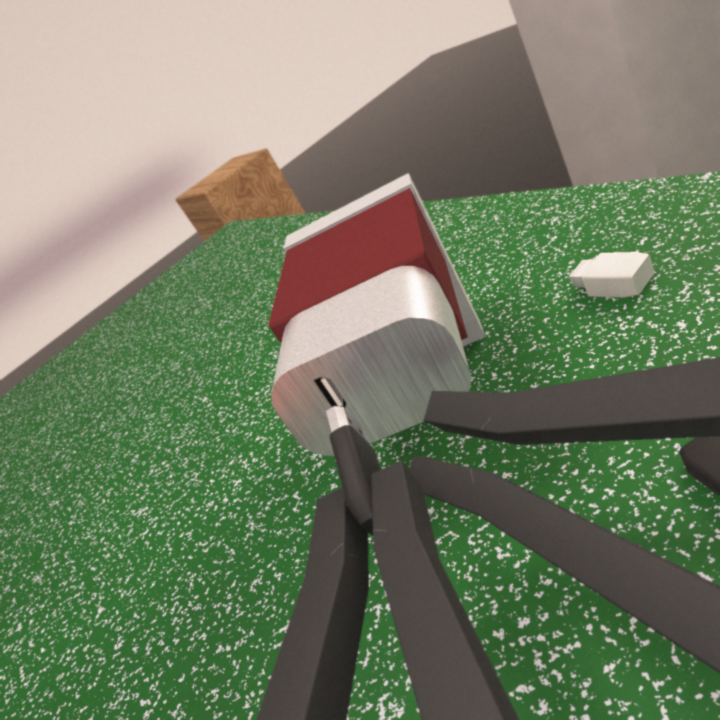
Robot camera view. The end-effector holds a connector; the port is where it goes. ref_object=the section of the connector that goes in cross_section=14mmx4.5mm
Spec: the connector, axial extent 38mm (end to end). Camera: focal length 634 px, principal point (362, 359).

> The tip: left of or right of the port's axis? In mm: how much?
Right, 4.3 mm
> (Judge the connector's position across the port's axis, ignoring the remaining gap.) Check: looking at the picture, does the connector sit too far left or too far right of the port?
Too far right
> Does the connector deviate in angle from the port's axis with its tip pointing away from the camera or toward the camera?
Toward
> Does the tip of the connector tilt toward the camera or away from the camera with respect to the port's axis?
Toward
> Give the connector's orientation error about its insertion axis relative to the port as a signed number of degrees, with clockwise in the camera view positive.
-4°
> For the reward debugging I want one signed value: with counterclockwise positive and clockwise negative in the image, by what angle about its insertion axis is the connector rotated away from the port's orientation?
4°
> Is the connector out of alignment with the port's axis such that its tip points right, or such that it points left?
Left
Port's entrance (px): (331, 394)
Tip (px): (345, 419)
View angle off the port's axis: 35 degrees
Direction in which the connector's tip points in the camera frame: [-0.23, -0.64, 0.73]
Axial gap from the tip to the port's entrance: 11.7 mm
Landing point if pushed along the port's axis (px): (346, 395)
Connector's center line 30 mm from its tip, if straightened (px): (343, 493)
